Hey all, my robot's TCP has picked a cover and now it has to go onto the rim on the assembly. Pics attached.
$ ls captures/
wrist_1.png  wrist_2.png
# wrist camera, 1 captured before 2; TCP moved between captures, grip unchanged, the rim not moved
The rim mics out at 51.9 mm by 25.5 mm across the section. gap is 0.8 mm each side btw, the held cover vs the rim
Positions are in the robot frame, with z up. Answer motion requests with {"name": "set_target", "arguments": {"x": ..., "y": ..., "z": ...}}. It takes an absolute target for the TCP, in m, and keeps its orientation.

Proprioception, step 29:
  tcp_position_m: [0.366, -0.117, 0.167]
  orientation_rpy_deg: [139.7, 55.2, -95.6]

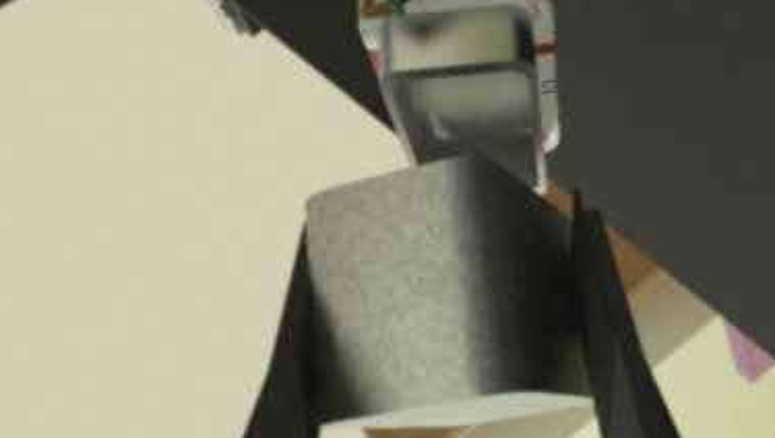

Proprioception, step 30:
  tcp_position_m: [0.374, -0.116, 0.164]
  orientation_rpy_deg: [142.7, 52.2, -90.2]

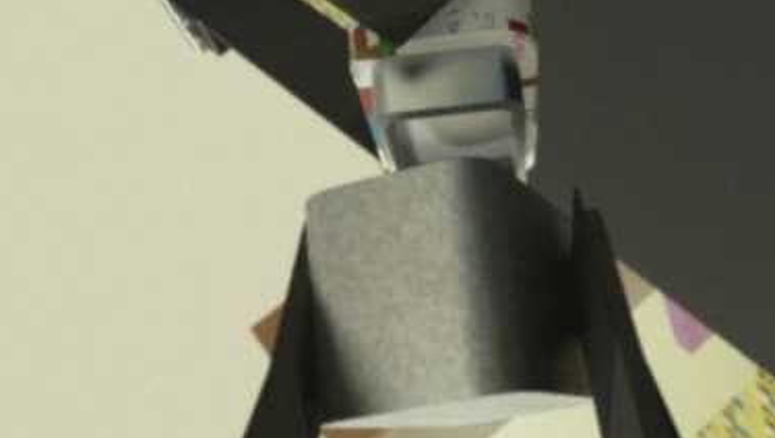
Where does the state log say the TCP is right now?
[0.374, -0.116, 0.164]

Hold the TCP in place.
{"name": "set_target", "arguments": {"x": 0.374, "y": -0.116, "z": 0.164}}
